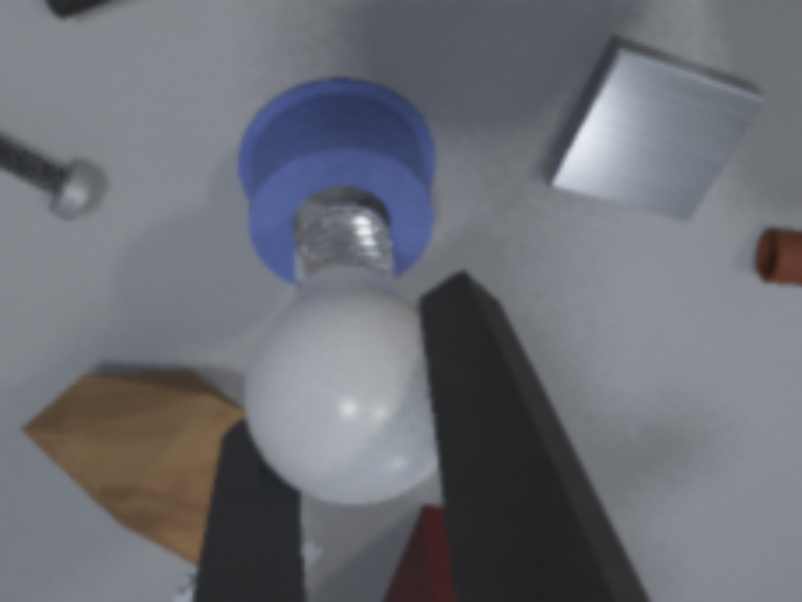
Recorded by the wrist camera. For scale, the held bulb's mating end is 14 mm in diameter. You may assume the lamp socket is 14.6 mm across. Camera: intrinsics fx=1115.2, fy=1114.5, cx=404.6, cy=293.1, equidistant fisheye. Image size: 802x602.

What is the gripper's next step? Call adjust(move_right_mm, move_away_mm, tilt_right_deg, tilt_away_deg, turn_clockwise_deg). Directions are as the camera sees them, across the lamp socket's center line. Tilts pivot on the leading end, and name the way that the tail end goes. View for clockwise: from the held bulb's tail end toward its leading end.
adjust(0.0, 0.0, 0, 0, 0)
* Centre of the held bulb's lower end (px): (342, 239)
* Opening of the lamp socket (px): (341, 225)
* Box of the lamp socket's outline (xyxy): [292, 185, 390, 262]
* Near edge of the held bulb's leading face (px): (339, 202)
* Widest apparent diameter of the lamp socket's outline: 99 px
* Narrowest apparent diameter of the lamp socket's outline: 77 px
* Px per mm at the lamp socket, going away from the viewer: 5.3
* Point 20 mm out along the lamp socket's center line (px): (348, 317)
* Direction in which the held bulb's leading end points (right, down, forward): [-0.09, -0.67, 0.74]
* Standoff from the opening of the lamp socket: 3.4 mm
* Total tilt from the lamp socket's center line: 0.1 degrees
